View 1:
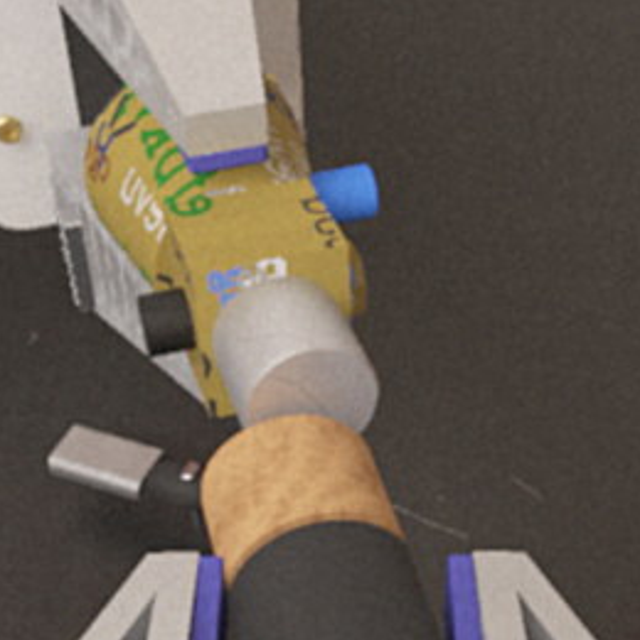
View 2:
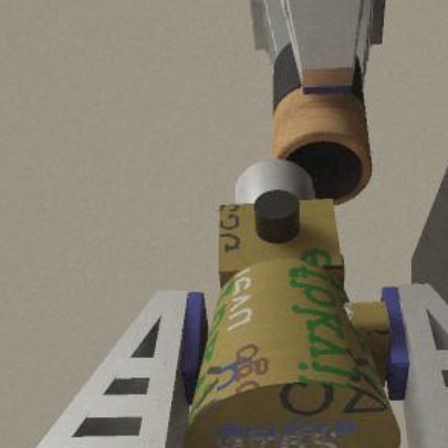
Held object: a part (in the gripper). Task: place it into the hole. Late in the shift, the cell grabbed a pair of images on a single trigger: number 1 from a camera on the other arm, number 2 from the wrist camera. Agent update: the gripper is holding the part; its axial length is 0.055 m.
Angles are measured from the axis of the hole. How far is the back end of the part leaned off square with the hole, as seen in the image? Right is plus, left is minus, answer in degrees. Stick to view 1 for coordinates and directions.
-4°
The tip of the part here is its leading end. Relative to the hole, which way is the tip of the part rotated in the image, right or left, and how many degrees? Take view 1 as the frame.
Right, 4 degrees
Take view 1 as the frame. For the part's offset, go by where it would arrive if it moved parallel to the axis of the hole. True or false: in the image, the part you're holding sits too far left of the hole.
False
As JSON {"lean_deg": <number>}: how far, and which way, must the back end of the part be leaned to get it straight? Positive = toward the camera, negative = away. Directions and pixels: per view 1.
{"lean_deg": 2}
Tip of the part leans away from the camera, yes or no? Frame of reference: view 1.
No
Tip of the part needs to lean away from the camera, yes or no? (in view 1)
Yes
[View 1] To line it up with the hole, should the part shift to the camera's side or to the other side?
the other side
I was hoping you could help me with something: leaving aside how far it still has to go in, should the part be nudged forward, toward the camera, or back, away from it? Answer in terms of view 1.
back
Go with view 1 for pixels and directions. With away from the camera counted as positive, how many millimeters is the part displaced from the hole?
-8.1 mm
